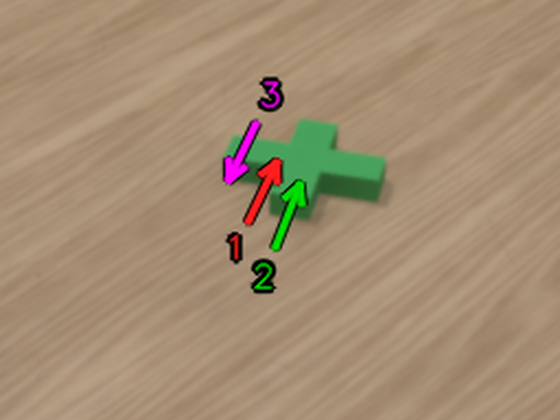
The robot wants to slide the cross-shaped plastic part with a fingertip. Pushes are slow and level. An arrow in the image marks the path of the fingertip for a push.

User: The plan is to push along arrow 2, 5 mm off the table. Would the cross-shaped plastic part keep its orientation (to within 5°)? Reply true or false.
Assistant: true
